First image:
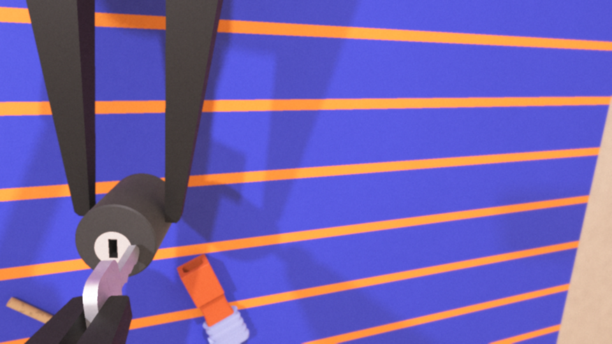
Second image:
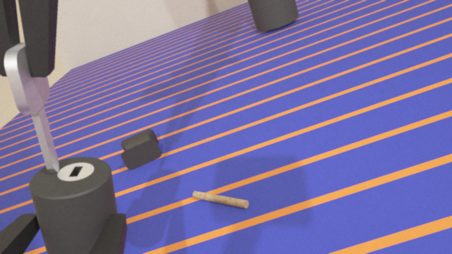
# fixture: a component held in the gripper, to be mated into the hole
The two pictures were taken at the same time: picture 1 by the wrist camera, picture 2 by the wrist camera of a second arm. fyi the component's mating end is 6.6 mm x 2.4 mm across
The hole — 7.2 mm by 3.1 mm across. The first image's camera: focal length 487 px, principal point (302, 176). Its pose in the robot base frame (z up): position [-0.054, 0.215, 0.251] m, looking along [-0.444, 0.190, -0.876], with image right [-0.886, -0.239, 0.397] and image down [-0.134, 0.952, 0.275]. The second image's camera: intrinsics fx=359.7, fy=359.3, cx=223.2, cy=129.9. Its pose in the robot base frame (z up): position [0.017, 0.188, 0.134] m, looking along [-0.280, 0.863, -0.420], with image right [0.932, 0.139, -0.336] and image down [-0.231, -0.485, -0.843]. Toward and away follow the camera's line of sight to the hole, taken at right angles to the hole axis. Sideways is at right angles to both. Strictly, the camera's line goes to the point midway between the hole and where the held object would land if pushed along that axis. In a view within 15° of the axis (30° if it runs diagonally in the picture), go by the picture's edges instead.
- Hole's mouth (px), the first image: (113, 248)
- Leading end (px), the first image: (135, 250)
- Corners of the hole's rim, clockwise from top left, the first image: (108, 238), (117, 239), (118, 258), (109, 257)
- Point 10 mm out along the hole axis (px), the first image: (103, 261)
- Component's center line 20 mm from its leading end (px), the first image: (120, 276)
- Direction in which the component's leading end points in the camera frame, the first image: [-0.09, -0.26, 0.96]
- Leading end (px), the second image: (55, 170)
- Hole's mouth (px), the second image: (76, 171)
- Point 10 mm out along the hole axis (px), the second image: (71, 147)
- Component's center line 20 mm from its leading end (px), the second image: (41, 121)
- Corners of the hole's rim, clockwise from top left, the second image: (75, 166), (83, 166), (77, 176), (68, 176)
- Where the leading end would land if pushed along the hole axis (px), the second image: (55, 171)
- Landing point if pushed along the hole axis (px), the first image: (135, 250)
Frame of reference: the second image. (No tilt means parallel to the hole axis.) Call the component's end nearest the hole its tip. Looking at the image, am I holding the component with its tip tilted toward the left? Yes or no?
No
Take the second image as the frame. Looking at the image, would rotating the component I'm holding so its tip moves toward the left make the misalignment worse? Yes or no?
No
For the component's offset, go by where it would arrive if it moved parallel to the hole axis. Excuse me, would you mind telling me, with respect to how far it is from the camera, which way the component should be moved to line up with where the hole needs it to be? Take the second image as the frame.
Nearer the camera
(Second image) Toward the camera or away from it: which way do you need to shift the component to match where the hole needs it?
Toward
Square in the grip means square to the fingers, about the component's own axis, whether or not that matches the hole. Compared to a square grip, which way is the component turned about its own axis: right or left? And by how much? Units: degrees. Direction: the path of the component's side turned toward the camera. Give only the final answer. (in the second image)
0°
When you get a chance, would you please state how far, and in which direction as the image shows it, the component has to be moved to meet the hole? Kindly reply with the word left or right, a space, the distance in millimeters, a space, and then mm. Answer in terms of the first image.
left 7.6 mm
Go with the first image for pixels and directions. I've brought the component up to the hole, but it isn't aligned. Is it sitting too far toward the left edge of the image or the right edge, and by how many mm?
The right edge, 7.6 mm
